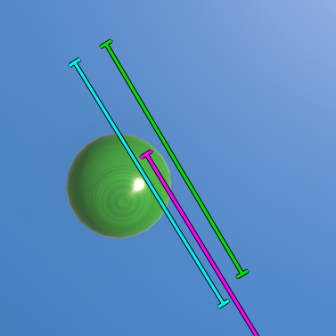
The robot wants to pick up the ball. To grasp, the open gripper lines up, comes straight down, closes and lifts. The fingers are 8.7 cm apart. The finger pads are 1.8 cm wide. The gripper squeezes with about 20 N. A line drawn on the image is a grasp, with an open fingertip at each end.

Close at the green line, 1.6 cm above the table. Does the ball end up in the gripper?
No
